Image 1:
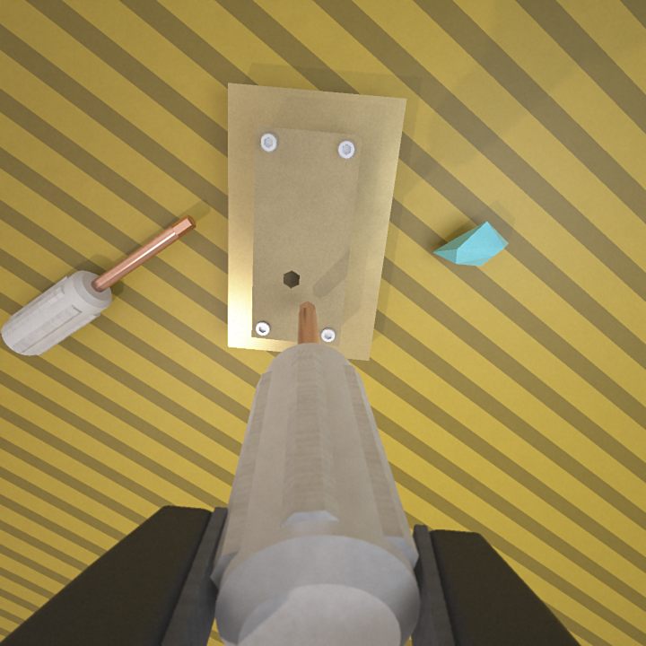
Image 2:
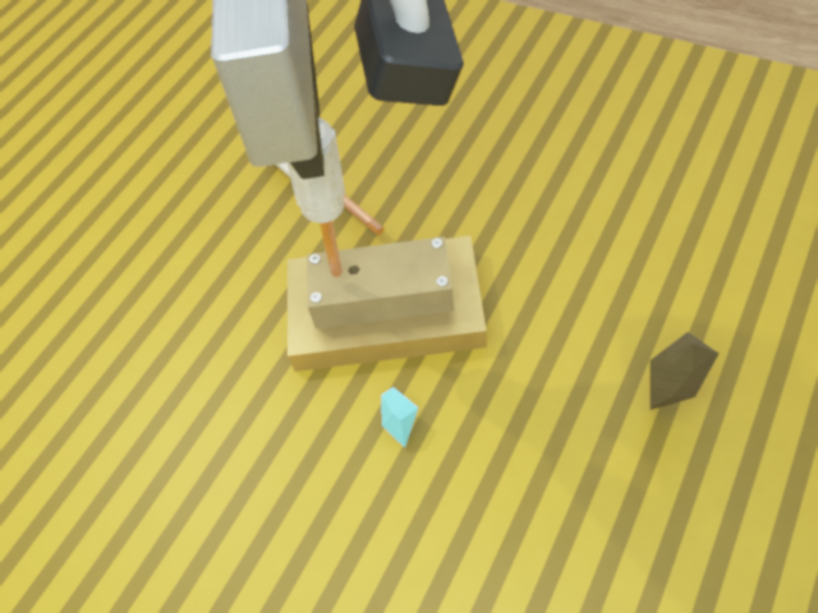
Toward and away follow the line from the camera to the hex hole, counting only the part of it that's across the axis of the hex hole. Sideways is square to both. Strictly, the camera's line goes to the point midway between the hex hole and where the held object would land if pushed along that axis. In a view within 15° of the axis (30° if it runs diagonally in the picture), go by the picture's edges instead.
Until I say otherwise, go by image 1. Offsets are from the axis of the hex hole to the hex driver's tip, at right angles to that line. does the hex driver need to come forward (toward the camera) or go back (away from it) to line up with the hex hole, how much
forward, 6.5 mm
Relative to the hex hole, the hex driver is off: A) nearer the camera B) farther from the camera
B
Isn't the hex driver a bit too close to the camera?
No
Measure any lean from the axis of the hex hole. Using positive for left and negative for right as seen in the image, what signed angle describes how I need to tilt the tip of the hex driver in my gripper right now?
-4.5°
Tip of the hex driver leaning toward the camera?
No
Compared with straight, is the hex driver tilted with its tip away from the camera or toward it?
It's tilted with its tip away from the camera.
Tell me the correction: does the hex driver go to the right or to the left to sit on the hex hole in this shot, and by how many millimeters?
To the left, 10.8 millimeters
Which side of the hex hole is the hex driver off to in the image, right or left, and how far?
Right, 10.8 mm
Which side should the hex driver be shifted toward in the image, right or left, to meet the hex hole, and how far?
Left, 10.8 mm
